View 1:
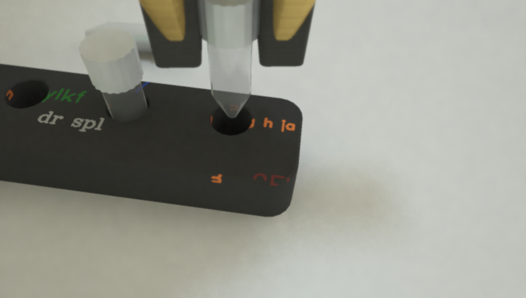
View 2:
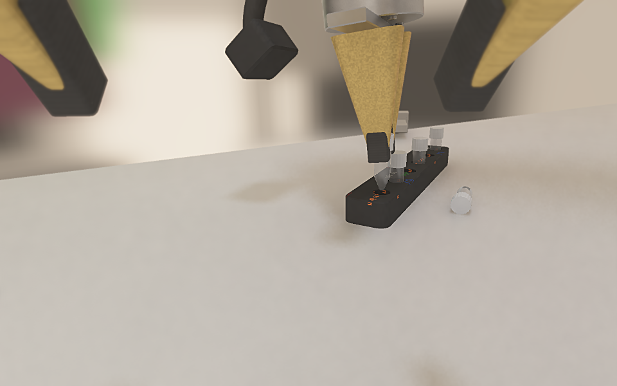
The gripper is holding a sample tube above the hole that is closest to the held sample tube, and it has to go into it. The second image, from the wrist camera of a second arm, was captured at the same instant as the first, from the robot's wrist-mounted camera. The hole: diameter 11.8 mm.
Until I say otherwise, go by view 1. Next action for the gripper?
It's lined up and straight, so guide it straight in.
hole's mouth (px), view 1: (231, 118)
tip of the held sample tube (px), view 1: (232, 114)
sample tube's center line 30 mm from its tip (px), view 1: (229, 21)
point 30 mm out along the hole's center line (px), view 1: (228, 27)
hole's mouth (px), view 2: (381, 192)
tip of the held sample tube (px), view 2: (381, 189)
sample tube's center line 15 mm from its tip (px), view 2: (382, 168)
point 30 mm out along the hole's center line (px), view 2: (382, 148)
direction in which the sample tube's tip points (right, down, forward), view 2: [0.03, 0.95, 0.32]
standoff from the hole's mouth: 1.7 mm
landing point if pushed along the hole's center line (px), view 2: (381, 192)
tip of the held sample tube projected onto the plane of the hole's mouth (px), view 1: (232, 118)
